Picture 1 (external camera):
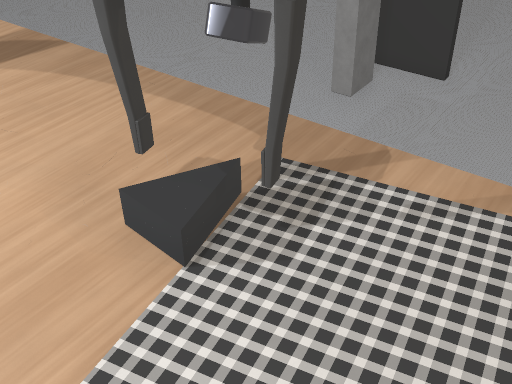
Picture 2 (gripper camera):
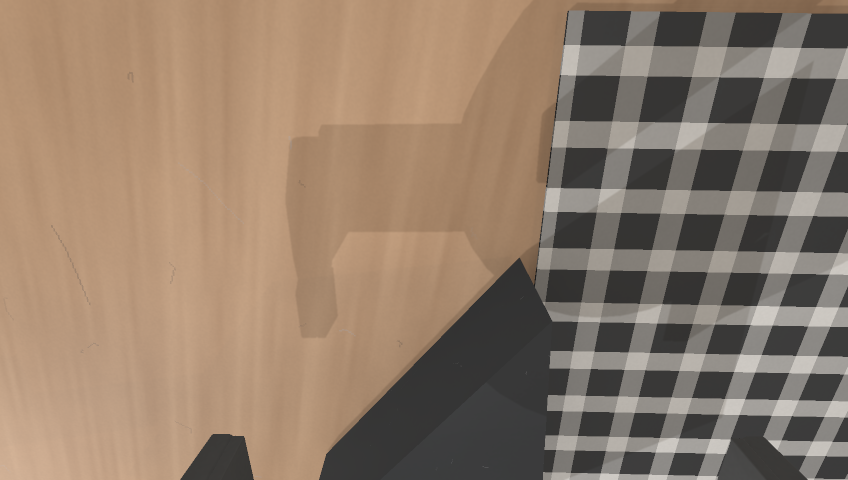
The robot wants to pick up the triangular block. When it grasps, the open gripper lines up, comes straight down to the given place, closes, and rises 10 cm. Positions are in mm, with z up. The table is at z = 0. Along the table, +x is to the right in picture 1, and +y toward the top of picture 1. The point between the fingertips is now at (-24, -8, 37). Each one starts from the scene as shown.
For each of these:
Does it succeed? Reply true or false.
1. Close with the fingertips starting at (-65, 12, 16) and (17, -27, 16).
true
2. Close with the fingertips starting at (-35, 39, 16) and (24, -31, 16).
true
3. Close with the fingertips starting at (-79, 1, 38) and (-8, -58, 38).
false
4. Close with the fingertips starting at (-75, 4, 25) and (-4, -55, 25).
true
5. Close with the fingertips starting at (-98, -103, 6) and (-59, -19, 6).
false
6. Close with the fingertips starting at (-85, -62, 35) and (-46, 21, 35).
false
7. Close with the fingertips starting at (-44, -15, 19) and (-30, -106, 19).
false
